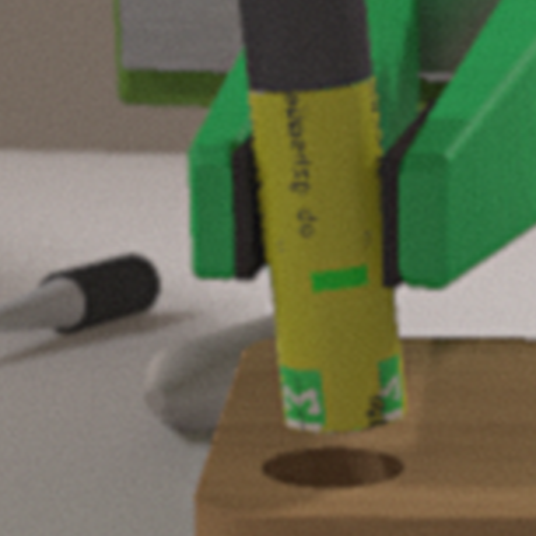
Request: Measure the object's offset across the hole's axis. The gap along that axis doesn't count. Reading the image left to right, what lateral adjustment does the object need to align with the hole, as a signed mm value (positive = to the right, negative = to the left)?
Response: -2 mm

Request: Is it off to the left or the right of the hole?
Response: right

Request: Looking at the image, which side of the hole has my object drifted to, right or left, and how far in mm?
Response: Right, 2 mm

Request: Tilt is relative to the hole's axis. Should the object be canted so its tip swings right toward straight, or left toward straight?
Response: Left

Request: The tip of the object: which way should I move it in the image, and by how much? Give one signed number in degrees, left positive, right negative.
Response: 5°

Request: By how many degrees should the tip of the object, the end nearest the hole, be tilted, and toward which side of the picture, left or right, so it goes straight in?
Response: 5° to the left
